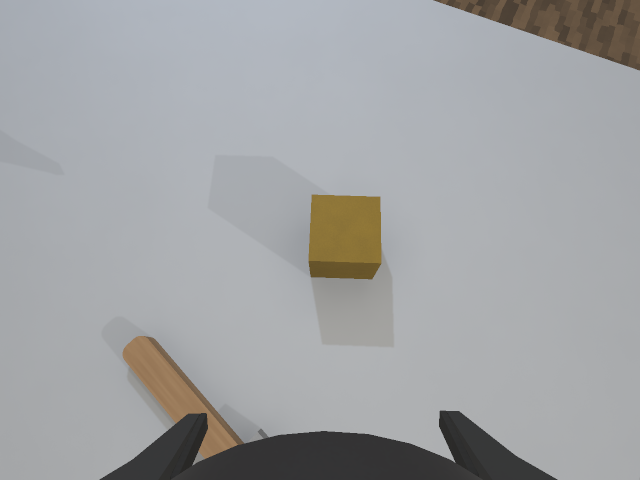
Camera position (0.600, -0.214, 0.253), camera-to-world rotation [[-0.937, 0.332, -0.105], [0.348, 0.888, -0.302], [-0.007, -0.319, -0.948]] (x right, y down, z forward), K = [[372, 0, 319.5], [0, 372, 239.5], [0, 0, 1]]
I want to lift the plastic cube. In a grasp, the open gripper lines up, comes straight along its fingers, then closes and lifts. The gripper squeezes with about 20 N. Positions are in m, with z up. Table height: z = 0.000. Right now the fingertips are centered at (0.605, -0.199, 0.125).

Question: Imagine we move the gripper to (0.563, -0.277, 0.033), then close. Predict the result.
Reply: It's held firmly, and lifts cleanly.

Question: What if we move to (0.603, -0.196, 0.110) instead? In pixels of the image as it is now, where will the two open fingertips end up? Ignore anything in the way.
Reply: (228, 422) and (435, 420)

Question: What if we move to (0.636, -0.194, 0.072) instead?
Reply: (178, 443) and (344, 441)

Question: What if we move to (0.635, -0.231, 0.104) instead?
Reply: (128, 357) and (316, 355)

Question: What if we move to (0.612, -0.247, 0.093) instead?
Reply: (184, 301) and (352, 299)
